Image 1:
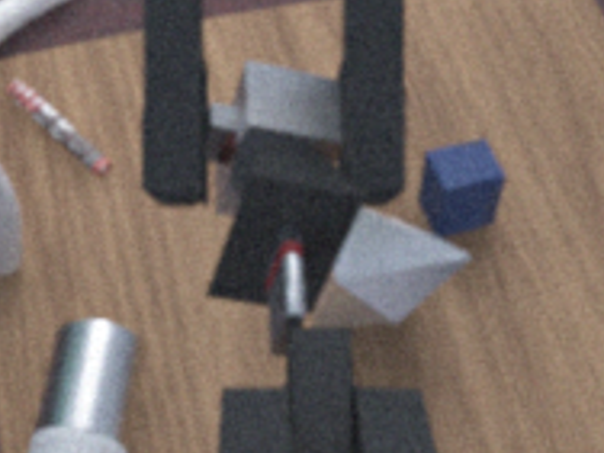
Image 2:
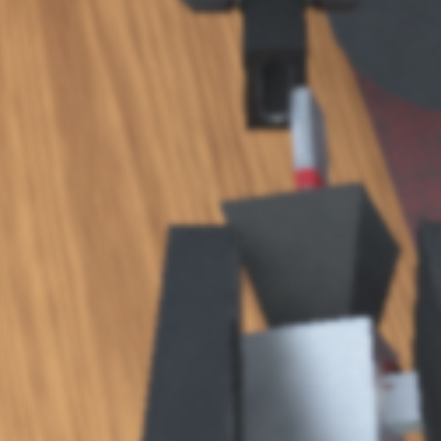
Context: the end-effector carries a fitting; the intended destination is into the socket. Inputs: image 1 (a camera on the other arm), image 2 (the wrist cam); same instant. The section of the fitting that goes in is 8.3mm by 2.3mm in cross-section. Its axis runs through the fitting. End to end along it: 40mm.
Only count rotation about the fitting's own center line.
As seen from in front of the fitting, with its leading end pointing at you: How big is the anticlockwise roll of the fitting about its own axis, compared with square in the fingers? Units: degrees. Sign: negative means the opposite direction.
-16
